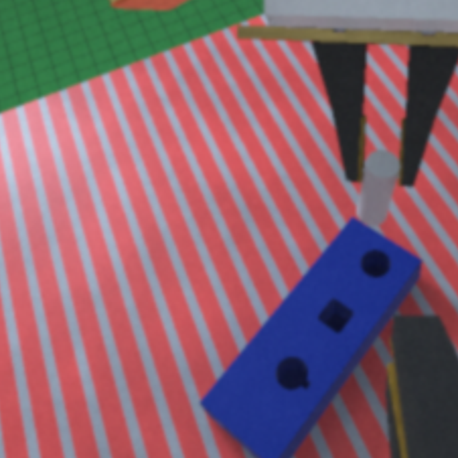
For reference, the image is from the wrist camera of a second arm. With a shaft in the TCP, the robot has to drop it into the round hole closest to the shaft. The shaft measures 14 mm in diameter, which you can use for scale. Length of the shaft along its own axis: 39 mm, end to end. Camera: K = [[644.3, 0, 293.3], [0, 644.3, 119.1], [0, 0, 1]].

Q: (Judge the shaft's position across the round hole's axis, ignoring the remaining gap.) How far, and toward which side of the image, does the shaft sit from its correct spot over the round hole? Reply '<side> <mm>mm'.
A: left 2.2mm

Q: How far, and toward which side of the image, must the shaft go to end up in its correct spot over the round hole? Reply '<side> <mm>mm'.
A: right 2.2mm

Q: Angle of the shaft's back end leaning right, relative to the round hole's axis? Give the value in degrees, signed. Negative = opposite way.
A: 6

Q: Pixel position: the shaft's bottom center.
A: [371, 212]

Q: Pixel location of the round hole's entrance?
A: [375, 263]

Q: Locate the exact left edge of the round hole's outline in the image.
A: [360, 262]

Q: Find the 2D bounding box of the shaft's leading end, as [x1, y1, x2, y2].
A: [356, 199, 387, 225]

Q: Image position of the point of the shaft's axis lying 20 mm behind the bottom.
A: [377, 188]

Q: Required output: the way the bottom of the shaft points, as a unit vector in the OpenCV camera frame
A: [-0.02, 0.62, 0.78]

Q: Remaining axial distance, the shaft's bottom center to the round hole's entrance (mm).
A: 51.1 mm

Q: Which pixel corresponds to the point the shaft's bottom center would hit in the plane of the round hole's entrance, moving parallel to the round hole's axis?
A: [371, 262]

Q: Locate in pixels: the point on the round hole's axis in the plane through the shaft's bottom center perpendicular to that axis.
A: [376, 212]
